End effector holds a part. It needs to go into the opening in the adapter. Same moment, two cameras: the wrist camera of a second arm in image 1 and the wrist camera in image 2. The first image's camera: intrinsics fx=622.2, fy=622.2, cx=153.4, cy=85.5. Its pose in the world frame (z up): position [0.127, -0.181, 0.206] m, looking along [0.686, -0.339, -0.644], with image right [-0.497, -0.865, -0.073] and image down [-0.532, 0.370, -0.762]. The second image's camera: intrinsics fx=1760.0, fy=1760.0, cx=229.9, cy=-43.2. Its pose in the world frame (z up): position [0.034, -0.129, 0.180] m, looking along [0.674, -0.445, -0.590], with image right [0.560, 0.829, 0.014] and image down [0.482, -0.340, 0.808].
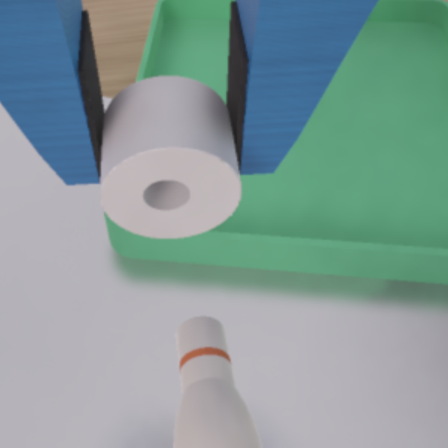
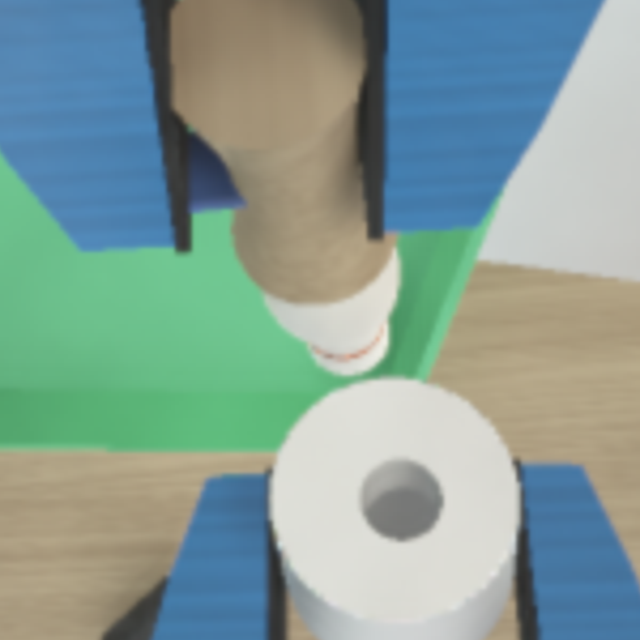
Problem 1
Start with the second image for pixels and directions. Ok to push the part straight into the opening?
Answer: No. Swing the part's back end 3° to the right and 8° further from the camera, pivoting on its tip. Move the part 4 mm to the right and 9 mm nearer to the camera. Then push it straight in.
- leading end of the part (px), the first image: (200, 331)
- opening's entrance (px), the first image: (166, 195)
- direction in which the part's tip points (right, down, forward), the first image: [-0.06, -0.53, 0.84]
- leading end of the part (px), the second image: (347, 334)
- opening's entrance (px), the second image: (401, 499)
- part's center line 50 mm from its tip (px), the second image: (287, 134)
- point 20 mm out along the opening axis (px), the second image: (396, 423)
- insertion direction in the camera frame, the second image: [0.10, 0.60, 0.80]
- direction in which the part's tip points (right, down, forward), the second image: [0.14, 0.47, 0.87]
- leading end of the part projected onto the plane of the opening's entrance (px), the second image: (357, 421)
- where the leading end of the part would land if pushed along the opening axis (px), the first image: (190, 222)
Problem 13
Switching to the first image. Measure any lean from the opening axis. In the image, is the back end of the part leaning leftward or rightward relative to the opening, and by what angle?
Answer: Rightward, 3°
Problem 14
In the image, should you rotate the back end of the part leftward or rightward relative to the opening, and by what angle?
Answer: Leftward, 3°
